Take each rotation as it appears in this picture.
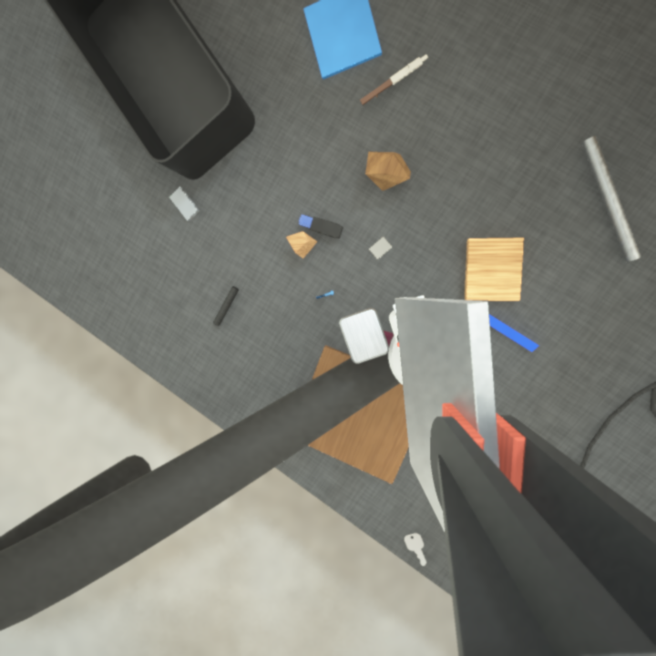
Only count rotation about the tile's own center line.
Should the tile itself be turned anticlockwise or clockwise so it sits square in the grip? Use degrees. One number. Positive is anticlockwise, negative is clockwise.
-5

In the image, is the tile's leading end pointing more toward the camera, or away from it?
Away
